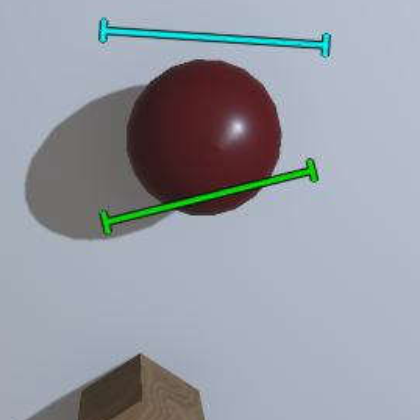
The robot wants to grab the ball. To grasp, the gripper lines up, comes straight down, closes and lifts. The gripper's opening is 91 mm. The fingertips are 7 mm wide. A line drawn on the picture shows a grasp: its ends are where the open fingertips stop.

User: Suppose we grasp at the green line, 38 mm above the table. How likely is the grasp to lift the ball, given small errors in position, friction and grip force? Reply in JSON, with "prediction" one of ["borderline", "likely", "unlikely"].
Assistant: {"prediction": "unlikely"}
